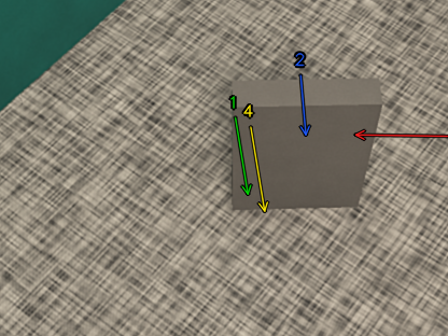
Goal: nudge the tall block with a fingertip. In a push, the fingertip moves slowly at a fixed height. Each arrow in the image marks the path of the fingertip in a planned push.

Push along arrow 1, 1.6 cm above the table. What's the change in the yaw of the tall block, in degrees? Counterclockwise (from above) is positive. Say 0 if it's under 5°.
32

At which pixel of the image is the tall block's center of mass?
[300, 149]

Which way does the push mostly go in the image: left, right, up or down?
down

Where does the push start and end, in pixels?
From [235, 117] to [247, 194]
